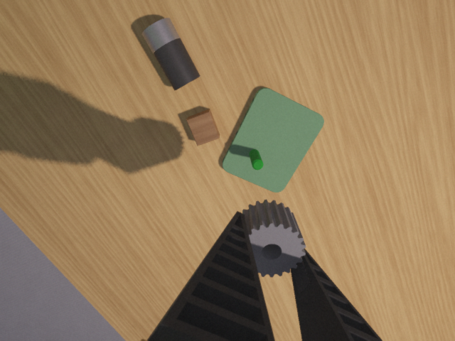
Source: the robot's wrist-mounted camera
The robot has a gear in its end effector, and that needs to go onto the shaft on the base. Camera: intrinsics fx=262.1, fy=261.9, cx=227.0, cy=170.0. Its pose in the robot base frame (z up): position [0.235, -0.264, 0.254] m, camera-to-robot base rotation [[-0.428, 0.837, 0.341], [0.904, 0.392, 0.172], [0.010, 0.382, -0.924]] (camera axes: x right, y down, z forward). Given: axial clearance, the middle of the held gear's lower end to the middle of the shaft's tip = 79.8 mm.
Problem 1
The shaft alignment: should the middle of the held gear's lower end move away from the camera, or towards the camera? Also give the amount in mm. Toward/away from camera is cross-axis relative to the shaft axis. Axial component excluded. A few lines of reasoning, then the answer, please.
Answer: Leading end at [265, 224], shaft at [257, 165]
Gap along the axis ≈ 79.8 mm
Pushed straight on, it lands at [252, 173]
Its miss has a component of 6.5 px away from the camera
Scale that way ≈ 1.04 px/mm
Offset = 6.5 / 1.04 = 6.2 mm
So: 6.2 mm towards

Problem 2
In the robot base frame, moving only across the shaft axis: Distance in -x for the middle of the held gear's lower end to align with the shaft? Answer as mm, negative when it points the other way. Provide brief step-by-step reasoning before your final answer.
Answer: Move right ≈ 6.2 mm, along [-0.67, 0.74, 0.00]
Move away from the camera ≈ -6.2 mm, along [0.74, 0.67, 0.00]
x: 6.2 × -0.67 + -6.2 × 0.74 = -8.7 mm
So: 8.7

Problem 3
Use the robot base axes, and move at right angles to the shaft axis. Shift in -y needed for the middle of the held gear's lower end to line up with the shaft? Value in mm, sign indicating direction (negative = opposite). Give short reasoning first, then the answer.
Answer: Move right ≈ 6.2 mm, along [-0.67, 0.74, 0.00]
Move away from the camera ≈ -6.2 mm, along [0.74, 0.67, 0.00]
y: 6.2 × 0.74 + -6.2 × 0.67 = 0.4 mm
So: -0.4

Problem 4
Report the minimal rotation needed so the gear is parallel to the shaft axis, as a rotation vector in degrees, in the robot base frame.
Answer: [-1, -2, 0]

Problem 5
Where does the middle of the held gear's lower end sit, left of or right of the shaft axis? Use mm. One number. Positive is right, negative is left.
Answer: -6.2

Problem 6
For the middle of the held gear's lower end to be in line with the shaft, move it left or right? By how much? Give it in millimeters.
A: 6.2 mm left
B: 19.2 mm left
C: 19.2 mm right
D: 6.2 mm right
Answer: D

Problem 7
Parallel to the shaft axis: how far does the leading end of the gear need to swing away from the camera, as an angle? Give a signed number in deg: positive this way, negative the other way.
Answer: 1

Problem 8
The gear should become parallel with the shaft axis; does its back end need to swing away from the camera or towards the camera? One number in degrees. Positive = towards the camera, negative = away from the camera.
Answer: 1

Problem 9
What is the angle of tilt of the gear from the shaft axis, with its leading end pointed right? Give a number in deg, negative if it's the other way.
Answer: 1

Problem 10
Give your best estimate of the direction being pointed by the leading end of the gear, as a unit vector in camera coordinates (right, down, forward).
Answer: [0.01, -0.40, 0.92]

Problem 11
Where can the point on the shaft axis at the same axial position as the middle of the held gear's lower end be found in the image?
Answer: [273, 213]
